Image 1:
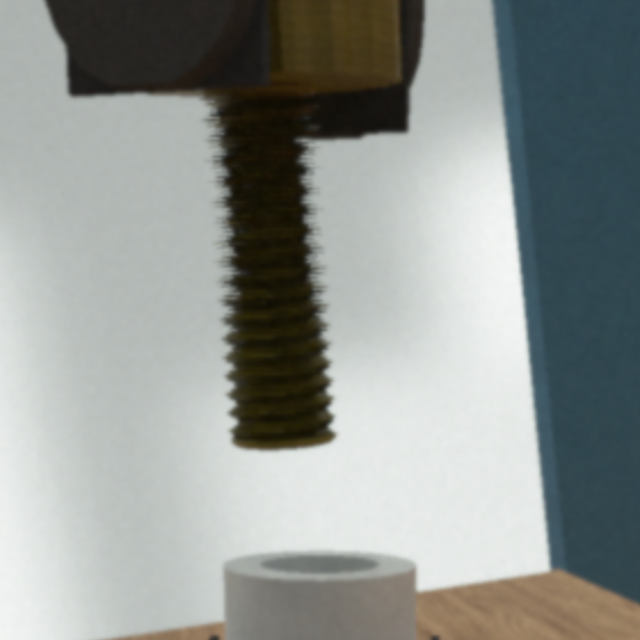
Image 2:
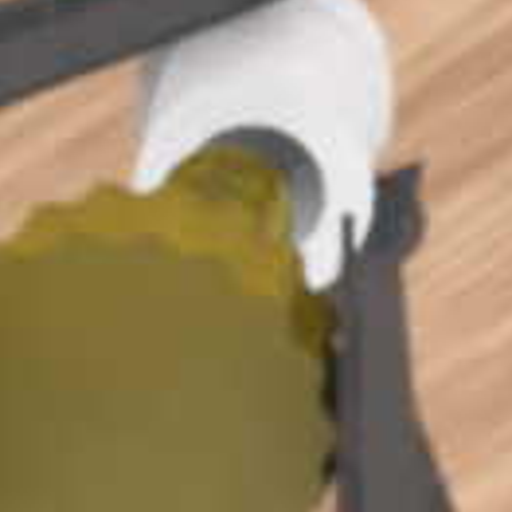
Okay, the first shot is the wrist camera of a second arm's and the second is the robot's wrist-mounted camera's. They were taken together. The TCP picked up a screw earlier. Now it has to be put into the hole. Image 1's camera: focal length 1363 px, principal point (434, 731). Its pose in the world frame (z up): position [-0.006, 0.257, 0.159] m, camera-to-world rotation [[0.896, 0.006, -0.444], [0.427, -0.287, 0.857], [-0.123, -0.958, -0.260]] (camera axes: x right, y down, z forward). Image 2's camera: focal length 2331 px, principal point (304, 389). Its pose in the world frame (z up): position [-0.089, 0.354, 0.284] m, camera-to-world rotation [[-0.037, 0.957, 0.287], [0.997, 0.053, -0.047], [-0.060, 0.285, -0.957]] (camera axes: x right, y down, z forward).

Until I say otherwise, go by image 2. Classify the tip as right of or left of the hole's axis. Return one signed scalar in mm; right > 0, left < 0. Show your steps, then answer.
Tip at (226, 208), hole at (253, 194)
Gap along the axis ≈ 8.9 mm
Pushed straight in, it lands at (233, 158)
Its miss has a component of 24.1 px left
Scale that way ≈ 16.56 px/mm
Offset = 24.1 / 16.56 = 1.5 mm
Answer: -1.5
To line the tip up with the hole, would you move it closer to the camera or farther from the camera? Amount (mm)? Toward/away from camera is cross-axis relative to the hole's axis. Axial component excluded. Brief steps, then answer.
Image 2: tip at (226, 208), hole at (253, 194)
Image 1: tip at (284, 442), hole at (320, 564)
Let g be the gap along the axis, d the offset away from image 2's camera, and s the offset to the right in image 2
s ≈ -1.5 mm
In image 2 it looks 0.9 mm out along the axis: 0.33 g + 0.94 d + 0.01 s = 0.9
In image 1 it looks 8.8 mm out along the axis: 0.99 g - 0.09 d + 0.12 s = 8.8
Solving: g = 8.9 mm, d = -2.1 mm
Answer: farther, 2.1 mm
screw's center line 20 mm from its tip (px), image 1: (262, 143)
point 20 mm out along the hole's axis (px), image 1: (317, 282)
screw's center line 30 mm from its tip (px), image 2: (125, 428)
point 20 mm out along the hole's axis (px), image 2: (239, 319)
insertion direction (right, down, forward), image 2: [0.02, -0.40, 0.91]
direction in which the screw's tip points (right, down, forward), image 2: [0.12, -0.40, 0.91]
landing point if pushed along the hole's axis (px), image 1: (286, 564)
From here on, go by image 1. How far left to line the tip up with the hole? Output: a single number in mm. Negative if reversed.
-2.5
